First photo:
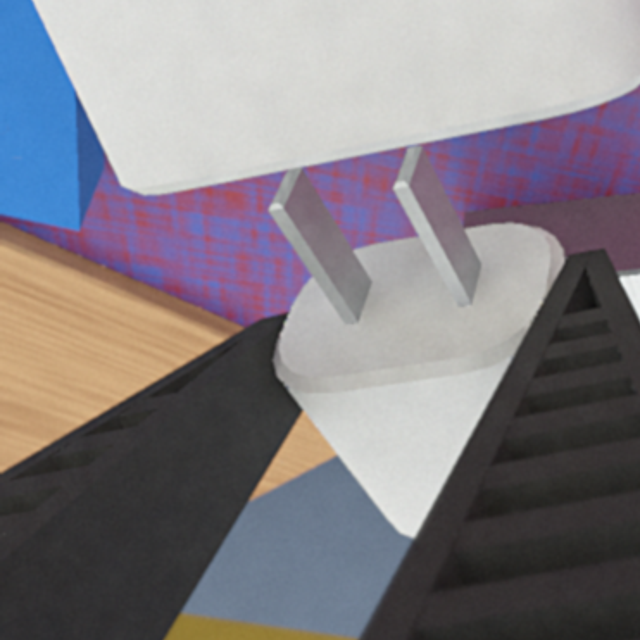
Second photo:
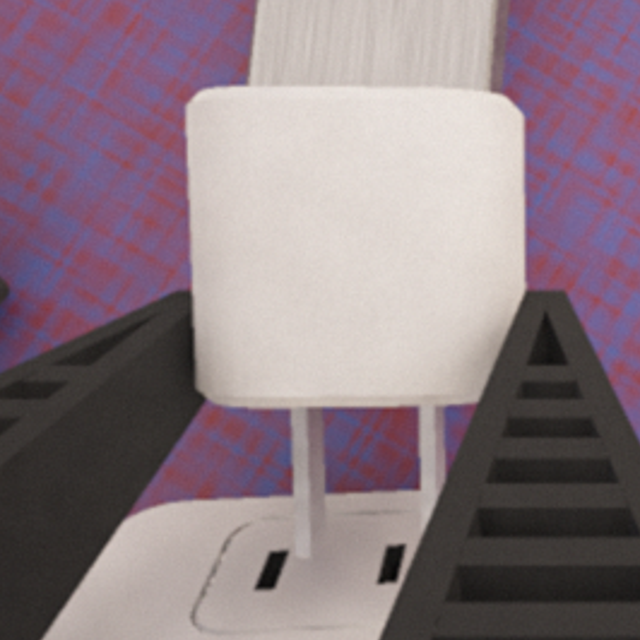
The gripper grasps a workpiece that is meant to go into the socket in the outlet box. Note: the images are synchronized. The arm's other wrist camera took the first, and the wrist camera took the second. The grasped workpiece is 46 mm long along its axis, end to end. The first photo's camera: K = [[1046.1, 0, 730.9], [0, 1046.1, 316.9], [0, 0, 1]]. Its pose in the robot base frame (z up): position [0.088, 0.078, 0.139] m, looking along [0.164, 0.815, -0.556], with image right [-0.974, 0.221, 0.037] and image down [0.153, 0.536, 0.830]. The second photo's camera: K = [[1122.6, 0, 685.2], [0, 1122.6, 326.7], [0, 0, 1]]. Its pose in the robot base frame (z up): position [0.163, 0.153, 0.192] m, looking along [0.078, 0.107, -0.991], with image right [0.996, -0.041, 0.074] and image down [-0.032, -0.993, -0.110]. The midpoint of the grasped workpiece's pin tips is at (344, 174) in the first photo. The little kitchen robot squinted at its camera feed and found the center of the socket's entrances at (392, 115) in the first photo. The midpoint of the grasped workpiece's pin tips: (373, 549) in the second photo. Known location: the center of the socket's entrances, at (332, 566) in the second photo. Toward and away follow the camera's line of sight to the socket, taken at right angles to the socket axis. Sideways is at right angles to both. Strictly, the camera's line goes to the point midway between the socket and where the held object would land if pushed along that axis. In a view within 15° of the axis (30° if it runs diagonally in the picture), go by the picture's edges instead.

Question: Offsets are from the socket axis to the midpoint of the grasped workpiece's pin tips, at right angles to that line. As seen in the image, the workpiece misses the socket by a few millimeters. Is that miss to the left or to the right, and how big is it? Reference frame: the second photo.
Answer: To the right, 4.4 mm
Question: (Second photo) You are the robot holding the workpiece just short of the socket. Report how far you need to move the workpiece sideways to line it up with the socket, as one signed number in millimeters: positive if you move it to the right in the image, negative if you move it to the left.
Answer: -4.4 mm
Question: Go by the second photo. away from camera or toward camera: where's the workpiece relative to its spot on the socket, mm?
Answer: toward camera, 4.2 mm
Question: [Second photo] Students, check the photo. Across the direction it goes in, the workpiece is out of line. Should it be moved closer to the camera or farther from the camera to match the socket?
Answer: Farther
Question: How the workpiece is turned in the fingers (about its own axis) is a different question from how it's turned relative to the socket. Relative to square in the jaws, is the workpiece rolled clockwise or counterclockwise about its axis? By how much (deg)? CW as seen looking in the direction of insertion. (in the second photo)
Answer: counterclockwise, 4°
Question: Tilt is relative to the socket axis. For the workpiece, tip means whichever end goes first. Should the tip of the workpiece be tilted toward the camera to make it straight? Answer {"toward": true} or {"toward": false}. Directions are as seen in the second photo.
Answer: {"toward": false}
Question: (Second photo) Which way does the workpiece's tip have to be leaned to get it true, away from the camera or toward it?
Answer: Away
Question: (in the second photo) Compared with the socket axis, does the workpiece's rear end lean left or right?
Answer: right
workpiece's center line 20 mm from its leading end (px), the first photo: (428, 318)
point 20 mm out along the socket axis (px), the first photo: (458, 301)
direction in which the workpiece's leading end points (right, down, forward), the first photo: [-0.20, -0.69, -0.70]
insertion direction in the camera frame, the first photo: [-0.21, -0.89, -0.41]
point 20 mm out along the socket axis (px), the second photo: (306, 404)
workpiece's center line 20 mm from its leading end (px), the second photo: (368, 359)
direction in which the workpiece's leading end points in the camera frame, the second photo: [0.00, 1.00, 0.08]
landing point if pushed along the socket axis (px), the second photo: (377, 581)
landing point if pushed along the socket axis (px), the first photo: (328, 134)
